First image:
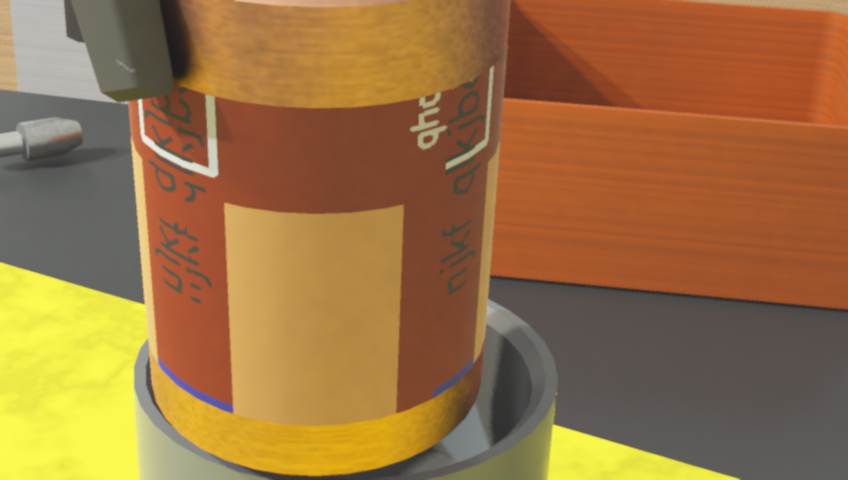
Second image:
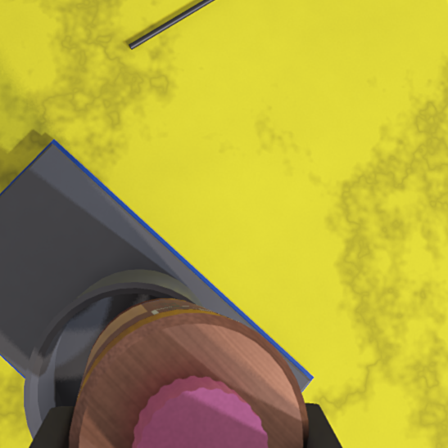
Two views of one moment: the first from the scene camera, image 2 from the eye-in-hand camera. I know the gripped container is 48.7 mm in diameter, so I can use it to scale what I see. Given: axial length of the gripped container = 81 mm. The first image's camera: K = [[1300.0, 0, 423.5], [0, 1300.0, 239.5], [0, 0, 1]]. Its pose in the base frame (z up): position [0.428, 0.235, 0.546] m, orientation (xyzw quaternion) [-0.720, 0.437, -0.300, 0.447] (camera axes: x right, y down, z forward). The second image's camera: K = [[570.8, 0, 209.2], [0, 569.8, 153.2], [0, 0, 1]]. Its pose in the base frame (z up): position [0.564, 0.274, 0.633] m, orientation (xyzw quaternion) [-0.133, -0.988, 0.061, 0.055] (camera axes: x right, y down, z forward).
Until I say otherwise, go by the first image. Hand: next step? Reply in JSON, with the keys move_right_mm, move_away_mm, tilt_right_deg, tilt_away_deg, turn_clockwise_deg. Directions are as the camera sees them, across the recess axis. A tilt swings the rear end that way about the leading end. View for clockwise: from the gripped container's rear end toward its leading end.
{"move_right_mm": 4.5, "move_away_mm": 10.1, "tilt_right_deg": 0, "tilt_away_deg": 6, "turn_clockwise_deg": 0}
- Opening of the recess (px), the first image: [347, 362]
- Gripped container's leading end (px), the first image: [318, 377]
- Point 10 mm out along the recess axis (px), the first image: [348, 306]
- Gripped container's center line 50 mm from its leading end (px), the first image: [317, 68]
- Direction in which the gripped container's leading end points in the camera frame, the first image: [-0.04, 0.86, 0.51]
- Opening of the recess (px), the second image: [130, 388]
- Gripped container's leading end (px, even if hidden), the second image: [163, 377]
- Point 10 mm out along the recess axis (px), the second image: [129, 397]
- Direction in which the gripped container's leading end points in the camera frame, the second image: [-0.17, 0.20, 0.97]
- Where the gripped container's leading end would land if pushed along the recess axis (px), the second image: [163, 374]
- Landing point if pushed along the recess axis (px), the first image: [318, 396]
